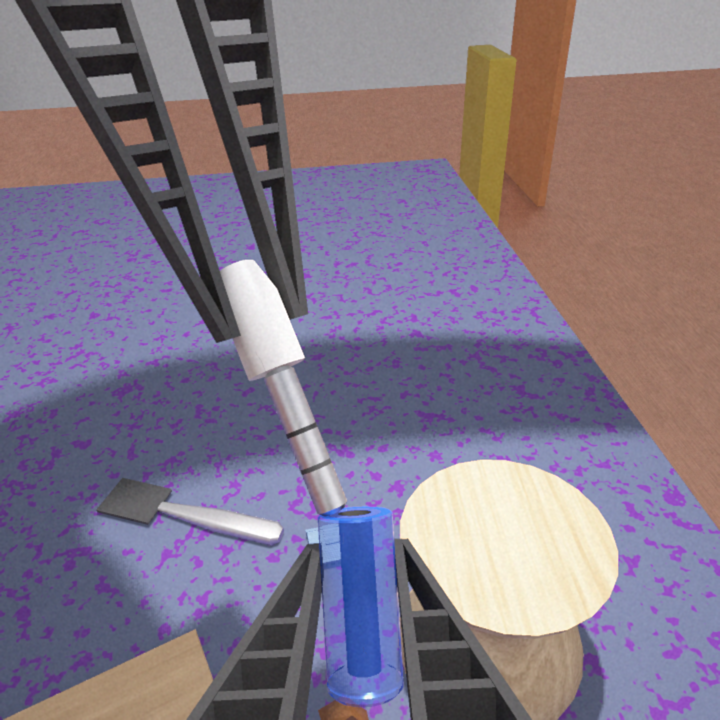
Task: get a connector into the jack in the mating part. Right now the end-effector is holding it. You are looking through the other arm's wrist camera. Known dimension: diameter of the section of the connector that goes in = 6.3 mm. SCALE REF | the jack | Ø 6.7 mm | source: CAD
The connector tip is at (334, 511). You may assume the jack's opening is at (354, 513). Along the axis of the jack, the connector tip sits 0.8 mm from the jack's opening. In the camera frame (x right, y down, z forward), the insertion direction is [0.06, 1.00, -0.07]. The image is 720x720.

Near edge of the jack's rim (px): (355, 516)
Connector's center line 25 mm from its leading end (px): (286, 392)
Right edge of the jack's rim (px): (371, 512)
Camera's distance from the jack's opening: 12.5 cm
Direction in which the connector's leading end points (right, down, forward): [0.38, 0.92, -0.06]
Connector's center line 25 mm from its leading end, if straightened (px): (326, 383)
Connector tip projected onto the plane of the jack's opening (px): (334, 515)

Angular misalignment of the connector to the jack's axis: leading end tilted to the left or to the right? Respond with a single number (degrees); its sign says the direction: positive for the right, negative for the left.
19
